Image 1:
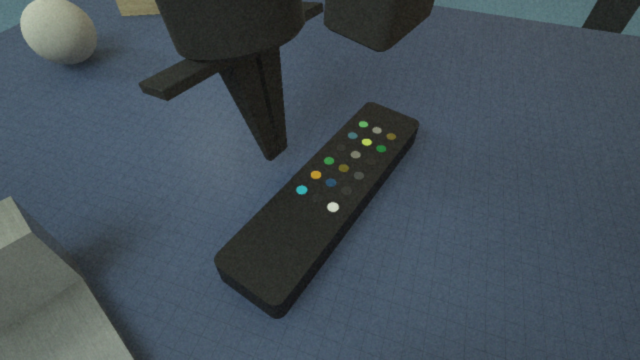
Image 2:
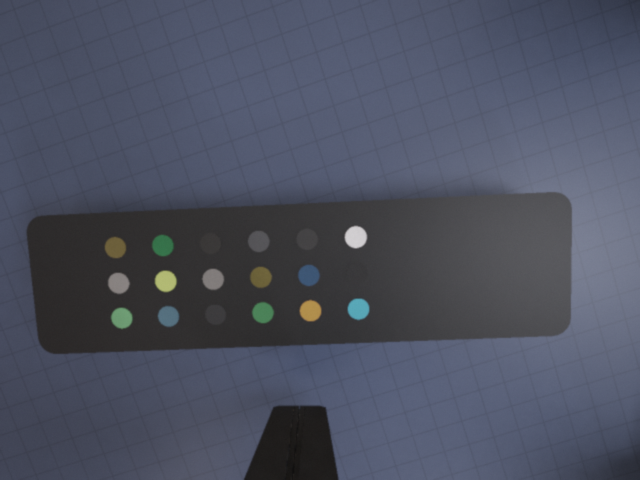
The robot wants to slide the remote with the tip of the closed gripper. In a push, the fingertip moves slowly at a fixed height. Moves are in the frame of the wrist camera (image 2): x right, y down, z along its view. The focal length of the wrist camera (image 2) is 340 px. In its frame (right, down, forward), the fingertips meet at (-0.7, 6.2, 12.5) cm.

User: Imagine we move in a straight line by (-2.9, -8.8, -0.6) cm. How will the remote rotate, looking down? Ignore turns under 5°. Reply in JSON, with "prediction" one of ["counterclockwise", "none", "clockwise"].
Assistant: {"prediction": "clockwise"}

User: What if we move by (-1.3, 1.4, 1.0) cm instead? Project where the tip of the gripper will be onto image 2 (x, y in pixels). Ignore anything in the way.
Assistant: (269, 430)

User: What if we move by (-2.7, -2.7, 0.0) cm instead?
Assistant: (225, 334)
